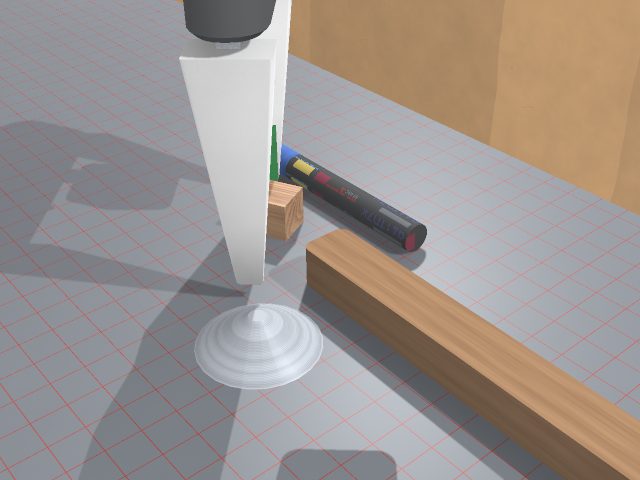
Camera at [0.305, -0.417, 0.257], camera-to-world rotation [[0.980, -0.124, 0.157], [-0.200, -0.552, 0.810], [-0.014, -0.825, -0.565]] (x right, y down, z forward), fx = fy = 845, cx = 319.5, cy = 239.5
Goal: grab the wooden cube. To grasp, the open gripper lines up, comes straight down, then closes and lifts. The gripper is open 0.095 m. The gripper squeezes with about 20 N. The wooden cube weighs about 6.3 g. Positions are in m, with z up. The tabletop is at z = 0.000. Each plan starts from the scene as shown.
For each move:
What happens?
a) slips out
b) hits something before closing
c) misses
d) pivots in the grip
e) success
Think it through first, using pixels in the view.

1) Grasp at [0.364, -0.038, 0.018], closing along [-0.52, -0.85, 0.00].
Open fingertips: [258, 251] and [323, 161]
Their height above the table: 0.018 m
Way in: clear.
The fingers overlap it by 0.004 m from their tips.
Width at the pads: 0.021 m
Once gripped, the pads press on it head-on.
Weight: about 6.3 g
Center of mass: [276, 209], 0.009 m horizontally from the middle of where it's gripped
The pads can hold that.
Answer: e

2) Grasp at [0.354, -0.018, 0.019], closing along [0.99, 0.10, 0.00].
Open fingertips: [183, 200] and [350, 171]
Their height above the table: 0.019 m
Way in: clear.
The fingers overlap it by 0.003 m from their tips.
They meet a corner or a slope.
That's too steep for friction to hold.
Answer: a

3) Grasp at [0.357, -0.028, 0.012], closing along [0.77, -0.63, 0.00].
Open fingertips: [205, 184] and [355, 226]
Their height above the table: 0.012 m
Way in: clear.
The fingers overlap it by 0.010 m from their tips.
Width at the pads: 0.021 m
Once gripped, the pads press on it head-on.
Weight: about 6.3 g
Center of mass: [276, 209], 0.004 m horizontally from the middle of where it's gripped
The pads can hold that.
Answer: e

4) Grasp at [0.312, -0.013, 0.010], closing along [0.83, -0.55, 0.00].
Open fingertips: [119, 187] and [270, 219]
Their height above the table: 0.010 m
Way in: a finger hits the wooden cube at [274, 196].
Answer: b

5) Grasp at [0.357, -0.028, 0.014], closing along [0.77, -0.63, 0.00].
Open fingertips: [205, 181] and [356, 222]
Their height above the table: 0.014 m
Way in: clear.
The fingers overlap it by 0.008 m from their tips.
Width at the pads: 0.021 m
Once gripped, the pads press on it head-on.
Weight: about 6.3 g
Center of mass: [276, 209], 0.003 m horizontally from the middle of where it's gripped
The pads can hold that.
Answer: e

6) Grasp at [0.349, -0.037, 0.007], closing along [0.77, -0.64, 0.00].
Open fingertips: [192, 202] and [343, 246]
Their height above the table: 0.007 m
Way in: a finger hits the hammer at [342, 229].
Answer: b
